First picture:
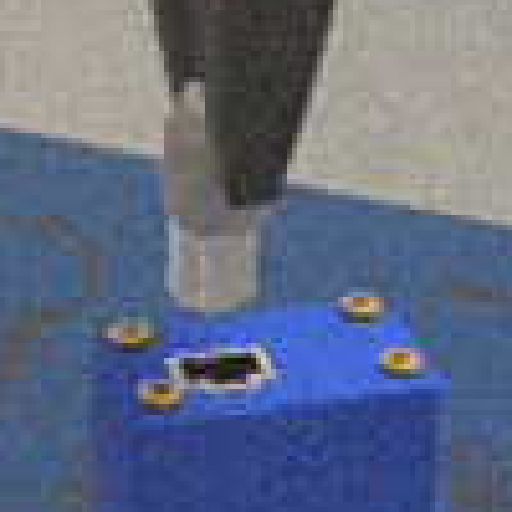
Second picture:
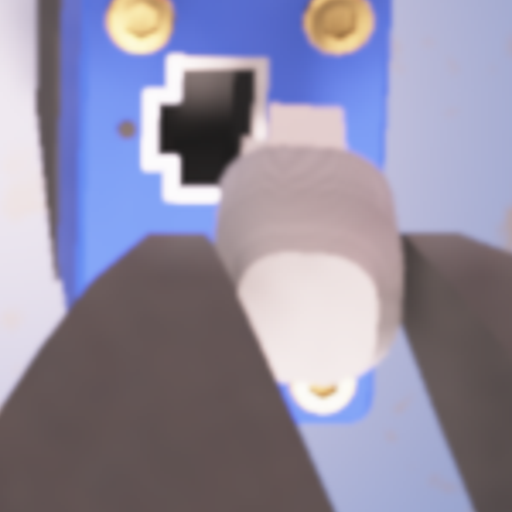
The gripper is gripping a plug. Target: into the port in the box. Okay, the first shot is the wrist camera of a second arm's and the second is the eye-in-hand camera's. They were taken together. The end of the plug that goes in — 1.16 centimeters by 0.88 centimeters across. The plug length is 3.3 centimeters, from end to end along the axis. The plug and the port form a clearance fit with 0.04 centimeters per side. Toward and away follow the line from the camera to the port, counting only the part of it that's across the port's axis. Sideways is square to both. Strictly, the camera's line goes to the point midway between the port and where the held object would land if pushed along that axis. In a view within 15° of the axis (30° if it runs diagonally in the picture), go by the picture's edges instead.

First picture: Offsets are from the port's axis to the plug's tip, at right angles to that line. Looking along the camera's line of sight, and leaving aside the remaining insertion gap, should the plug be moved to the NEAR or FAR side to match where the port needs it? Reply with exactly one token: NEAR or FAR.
NEAR

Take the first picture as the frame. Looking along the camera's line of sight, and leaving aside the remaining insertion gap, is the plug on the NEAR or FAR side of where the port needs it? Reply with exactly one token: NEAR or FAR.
FAR

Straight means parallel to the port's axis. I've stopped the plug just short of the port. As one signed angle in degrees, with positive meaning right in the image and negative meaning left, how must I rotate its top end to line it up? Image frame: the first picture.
-3.0°

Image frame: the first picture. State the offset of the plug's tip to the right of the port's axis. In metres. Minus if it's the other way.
-0.0015

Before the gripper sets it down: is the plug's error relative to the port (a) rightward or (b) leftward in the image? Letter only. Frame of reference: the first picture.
b

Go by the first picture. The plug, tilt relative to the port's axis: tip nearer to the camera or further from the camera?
further
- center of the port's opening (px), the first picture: (220, 367)
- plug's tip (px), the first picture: (210, 291)
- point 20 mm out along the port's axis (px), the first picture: (220, 245)
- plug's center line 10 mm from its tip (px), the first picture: (213, 236)
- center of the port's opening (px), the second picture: (216, 129)
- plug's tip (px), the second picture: (303, 165)
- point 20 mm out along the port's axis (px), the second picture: (246, 205)
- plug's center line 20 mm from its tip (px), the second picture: (304, 250)
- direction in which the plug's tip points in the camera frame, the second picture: [0.16, -0.20, 0.97]
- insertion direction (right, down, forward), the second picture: [0.00, -0.20, 0.98]
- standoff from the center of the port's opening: 0.0092 m
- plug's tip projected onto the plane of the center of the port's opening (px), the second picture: (286, 132)
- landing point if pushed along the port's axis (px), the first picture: (210, 346)

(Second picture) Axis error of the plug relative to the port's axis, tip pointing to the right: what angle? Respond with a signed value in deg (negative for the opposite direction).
8.8

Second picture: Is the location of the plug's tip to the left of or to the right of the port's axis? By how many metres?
0.0061 m right

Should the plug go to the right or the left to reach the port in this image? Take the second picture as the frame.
The left

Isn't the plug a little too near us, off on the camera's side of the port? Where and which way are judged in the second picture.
No

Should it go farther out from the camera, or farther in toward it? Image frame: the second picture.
Farther in toward the camera, 3.1 mm.
